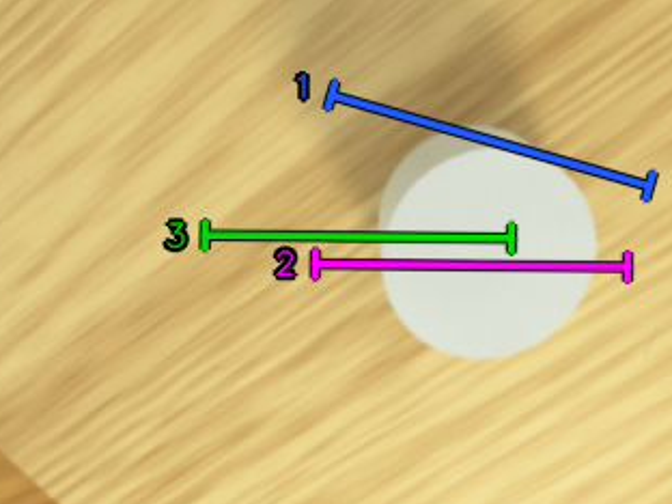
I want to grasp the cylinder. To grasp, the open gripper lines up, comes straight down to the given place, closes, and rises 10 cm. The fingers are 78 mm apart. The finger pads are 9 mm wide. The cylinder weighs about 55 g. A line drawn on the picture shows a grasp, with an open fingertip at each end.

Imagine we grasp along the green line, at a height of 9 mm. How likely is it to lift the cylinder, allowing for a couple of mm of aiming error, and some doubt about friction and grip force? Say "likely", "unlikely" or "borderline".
unlikely
